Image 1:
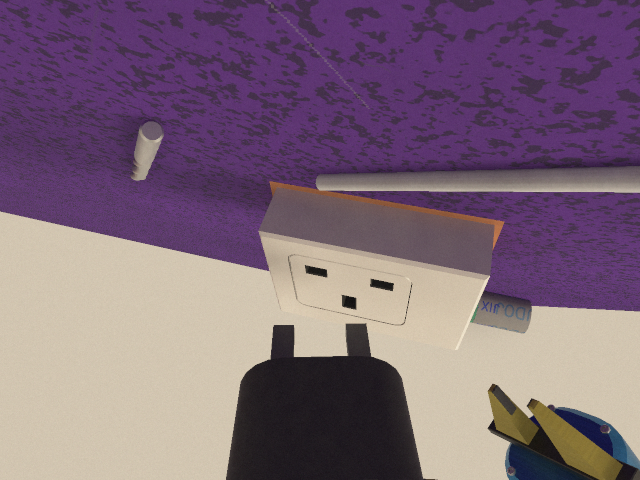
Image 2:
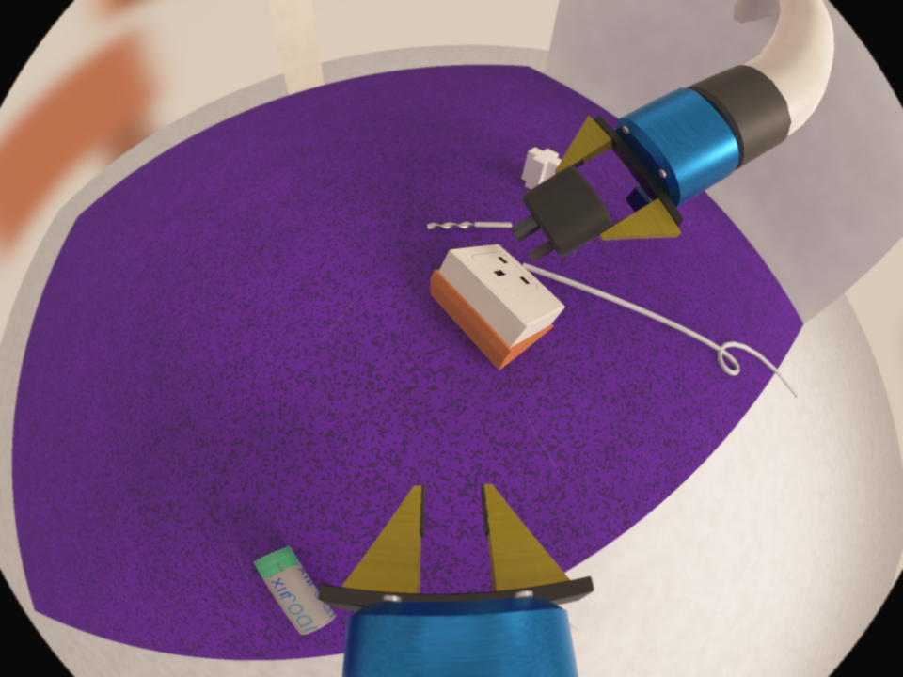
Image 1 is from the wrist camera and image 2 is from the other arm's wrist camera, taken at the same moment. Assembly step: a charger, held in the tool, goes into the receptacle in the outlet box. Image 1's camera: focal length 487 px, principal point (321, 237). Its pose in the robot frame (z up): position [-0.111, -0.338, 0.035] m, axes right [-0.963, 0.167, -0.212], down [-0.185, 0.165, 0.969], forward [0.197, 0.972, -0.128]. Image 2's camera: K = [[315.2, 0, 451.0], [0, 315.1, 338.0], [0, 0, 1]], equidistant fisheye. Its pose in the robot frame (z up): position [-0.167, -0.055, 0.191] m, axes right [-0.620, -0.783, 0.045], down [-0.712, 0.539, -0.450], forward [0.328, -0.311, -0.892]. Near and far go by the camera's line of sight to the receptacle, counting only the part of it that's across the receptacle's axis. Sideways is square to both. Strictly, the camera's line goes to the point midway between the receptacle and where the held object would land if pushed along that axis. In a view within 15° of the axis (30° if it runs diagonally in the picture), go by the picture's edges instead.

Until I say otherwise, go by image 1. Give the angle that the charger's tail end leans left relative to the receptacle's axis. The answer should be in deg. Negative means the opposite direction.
-13

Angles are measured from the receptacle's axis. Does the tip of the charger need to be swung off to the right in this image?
Yes.

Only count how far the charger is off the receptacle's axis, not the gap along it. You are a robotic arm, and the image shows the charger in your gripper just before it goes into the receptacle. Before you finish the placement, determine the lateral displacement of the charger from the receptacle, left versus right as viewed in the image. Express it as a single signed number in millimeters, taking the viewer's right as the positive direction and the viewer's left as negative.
-3.9 mm

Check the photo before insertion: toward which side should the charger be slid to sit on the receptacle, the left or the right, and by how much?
The right, 3.9 mm

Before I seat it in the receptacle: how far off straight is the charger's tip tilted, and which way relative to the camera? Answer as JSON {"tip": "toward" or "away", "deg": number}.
{"tip": "away", "deg": 26}

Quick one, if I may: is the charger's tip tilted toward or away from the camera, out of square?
Away

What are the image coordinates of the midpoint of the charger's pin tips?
(320, 350)

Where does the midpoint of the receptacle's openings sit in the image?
(348, 292)

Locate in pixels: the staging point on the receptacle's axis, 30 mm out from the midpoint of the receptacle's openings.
(326, 375)

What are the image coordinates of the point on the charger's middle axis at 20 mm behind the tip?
(321, 401)

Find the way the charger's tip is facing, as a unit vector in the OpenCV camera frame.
[-0.02, -0.53, 0.85]

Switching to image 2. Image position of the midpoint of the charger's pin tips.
(519, 241)

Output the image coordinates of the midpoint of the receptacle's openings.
(506, 271)

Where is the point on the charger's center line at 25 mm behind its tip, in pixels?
(551, 220)

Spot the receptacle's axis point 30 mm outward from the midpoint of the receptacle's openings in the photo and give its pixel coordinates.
(528, 235)

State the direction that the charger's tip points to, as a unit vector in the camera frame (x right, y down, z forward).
[-0.78, 0.47, 0.41]

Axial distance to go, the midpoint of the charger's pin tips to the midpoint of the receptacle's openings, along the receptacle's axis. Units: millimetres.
22.8 mm

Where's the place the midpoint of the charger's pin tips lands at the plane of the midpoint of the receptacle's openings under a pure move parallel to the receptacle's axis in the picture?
(502, 267)

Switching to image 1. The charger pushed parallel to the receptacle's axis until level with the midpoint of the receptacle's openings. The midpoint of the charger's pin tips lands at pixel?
(337, 289)

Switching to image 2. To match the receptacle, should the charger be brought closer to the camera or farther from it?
Closer

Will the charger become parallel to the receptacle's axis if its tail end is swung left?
Yes

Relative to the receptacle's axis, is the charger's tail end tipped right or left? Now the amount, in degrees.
25 deg right

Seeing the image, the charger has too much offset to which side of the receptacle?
The left

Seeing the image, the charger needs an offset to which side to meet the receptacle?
The right
